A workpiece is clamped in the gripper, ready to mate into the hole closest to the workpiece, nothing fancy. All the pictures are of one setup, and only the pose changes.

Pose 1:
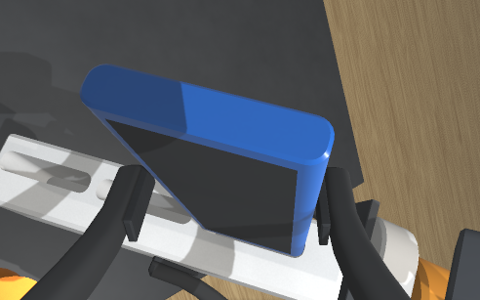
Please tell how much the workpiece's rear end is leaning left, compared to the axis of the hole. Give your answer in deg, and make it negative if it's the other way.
0

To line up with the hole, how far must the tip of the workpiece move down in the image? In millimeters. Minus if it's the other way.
0

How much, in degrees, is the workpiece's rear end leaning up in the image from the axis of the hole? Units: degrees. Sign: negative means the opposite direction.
0

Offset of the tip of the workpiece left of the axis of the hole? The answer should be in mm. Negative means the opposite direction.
0
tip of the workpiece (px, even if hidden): (251, 232)
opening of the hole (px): (251, 233)
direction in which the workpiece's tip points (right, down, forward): [0.06, 0.34, 0.94]

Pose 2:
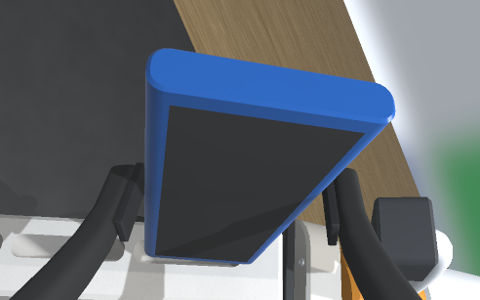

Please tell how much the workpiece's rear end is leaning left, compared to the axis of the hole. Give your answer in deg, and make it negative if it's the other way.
-7

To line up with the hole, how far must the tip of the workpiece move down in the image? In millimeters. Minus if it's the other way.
-1

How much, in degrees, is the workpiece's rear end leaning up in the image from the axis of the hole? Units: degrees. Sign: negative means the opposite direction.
0

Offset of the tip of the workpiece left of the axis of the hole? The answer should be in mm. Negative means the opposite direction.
-6
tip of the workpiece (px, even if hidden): (201, 250)
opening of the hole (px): (188, 253)
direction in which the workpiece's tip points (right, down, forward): [-0.22, 0.43, 0.87]

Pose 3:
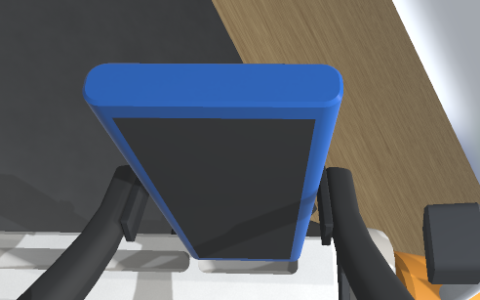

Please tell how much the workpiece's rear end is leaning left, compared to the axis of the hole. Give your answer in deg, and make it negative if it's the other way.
0

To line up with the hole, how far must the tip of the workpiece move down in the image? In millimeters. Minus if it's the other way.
0

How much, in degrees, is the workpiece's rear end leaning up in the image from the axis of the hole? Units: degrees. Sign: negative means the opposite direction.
0

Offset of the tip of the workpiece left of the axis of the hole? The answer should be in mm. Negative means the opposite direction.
0
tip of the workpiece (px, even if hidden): (245, 250)
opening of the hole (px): (248, 262)
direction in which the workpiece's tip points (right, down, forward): [0.03, 0.43, 0.90]

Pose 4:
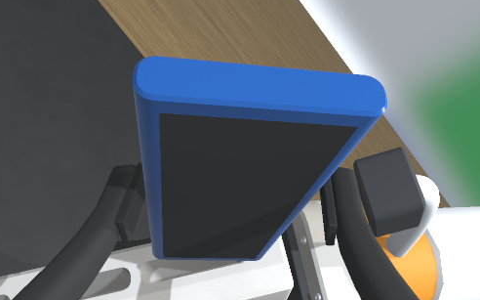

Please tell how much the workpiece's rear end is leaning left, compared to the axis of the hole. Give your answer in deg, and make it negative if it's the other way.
-10

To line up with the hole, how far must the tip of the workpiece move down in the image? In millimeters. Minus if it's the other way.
+2

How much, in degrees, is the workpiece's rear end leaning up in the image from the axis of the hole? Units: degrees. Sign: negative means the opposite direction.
0

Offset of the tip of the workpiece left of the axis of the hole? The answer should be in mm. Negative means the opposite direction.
-9
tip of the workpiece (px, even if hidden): (209, 249)
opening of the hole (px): (192, 262)
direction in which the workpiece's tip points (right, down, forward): [-0.18, 0.43, 0.89]

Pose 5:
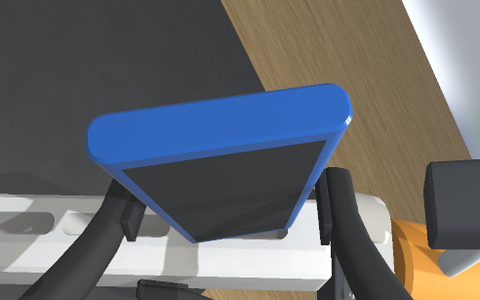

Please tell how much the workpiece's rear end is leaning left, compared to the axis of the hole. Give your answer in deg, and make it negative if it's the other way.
-1

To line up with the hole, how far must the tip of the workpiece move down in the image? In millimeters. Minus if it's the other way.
0

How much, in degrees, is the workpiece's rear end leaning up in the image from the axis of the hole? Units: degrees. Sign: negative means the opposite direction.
-6

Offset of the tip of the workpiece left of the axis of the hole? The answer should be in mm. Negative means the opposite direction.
-3
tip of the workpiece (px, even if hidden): (239, 225)
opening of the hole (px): (233, 227)
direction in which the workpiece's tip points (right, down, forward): [-0.01, 0.30, 0.96]

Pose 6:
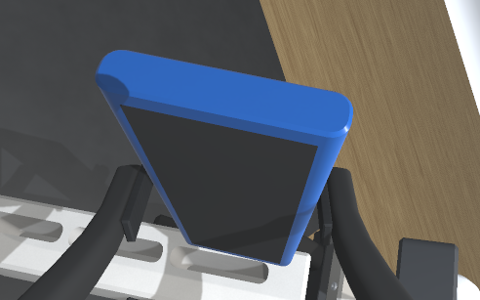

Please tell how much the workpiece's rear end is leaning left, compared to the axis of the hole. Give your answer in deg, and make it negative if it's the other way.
-2

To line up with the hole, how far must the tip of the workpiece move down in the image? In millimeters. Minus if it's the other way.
+3

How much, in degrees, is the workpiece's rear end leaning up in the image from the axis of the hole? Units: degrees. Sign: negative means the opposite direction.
-2

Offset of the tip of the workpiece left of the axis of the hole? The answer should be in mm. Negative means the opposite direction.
-12
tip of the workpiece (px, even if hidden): (238, 245)
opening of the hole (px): (218, 264)
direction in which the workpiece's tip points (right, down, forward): [-0.01, 0.41, 0.91]

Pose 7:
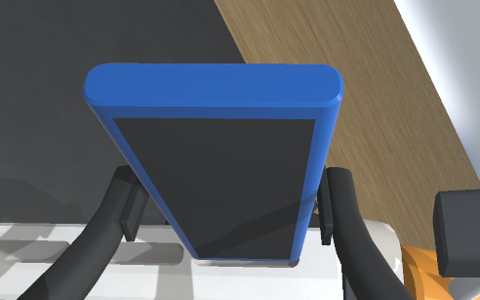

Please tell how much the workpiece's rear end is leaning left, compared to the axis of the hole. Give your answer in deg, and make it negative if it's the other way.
0

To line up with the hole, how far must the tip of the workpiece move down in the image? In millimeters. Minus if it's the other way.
0

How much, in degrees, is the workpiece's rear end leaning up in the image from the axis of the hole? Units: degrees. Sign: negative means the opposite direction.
0

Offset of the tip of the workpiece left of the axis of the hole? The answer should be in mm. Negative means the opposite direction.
0
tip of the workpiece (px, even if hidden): (245, 250)
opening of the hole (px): (245, 255)
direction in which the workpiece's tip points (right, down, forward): [0.03, 0.43, 0.90]

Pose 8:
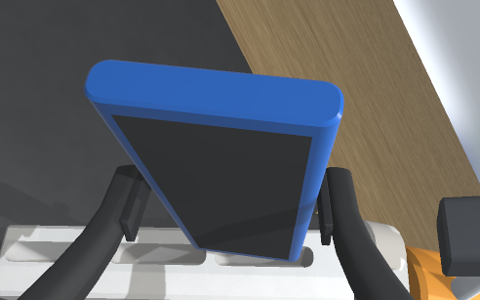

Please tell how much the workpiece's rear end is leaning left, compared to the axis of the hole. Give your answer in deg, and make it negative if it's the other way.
0

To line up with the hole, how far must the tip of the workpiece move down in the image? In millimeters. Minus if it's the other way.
-2

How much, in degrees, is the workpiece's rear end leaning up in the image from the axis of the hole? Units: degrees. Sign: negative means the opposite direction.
-2

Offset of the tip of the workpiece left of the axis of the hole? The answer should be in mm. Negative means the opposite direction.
+8
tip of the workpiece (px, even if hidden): (245, 245)
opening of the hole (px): (263, 256)
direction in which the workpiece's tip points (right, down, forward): [0.03, 0.41, 0.91]
